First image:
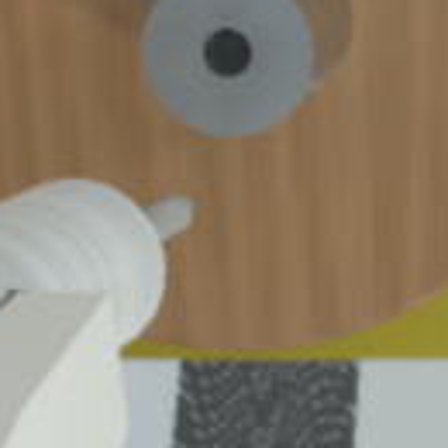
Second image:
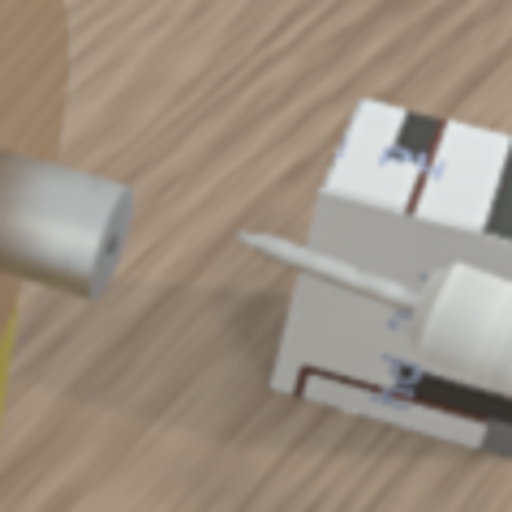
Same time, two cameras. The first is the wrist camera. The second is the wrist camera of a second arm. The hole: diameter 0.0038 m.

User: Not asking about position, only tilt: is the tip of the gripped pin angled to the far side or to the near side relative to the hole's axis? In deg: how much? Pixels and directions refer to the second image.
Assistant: Far side, 2°
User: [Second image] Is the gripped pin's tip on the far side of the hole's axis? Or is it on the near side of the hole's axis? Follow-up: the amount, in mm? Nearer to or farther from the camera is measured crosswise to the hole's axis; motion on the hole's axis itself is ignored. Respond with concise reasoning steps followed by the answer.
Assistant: The second image: tip at [236, 234], hole at [112, 244]
The first image: tip at [189, 204], hole at [227, 52]
Let g be the gap along the axis, d the offset away from the second image's camera, and s the offset downward in the second image
s ≈ -5.1 mm
In the second image it looks 12.7 mm out along the axis: 0.98 g + 0.2 d = 12.7
In the first image it looks 8.5 mm out along the axis: 0.3 g + 0.89 d + 0.34 s = 8.5
Solving: g = 11.4 mm, d = 7.7 mm
Answer: Far side, 7.7 mm
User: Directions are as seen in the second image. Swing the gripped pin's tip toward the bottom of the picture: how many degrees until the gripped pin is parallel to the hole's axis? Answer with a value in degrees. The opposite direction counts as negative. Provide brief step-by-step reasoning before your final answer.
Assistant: Tip at [236, 234]
30 mm back along its center line: [496, 334]
If it were straight, that would be at [503, 316]
The difference has a component of 19.5 px toward the bottom of the picture
At about 9.41 px/mm, that's 19.5 / 9.41 = 2.1 mm
Its rear end leans asin(2.1 / 30) = 4° that way, so its tip points toward the top of the picture
Answer: 4
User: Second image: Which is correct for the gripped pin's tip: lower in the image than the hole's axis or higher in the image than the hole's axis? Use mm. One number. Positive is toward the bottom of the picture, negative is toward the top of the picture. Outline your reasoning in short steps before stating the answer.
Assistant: Tip at [236, 234], hole at [112, 244]
Gap along the axis ≈ 11.4 mm
Pushed straight in, it lands at [139, 204]
Its miss has a component of 46.0 px toward the top of the picture
Scale that way ≈ 9.03 px/mm
Offset = 46.0 / 9.03 = 5.1 mm
Answer: -5.1
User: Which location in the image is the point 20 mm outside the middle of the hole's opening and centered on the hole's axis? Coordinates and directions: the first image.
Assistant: [153, 103]
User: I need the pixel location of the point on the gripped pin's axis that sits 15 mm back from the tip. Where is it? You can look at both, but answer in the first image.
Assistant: [120, 243]
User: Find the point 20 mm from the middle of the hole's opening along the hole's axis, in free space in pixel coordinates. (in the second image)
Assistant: [287, 299]
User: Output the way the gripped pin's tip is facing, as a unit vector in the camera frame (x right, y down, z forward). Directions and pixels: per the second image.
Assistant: [-0.87, -0.39, 0.30]
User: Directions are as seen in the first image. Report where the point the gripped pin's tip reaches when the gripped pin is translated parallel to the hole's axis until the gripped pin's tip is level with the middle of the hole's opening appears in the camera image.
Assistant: [229, 169]
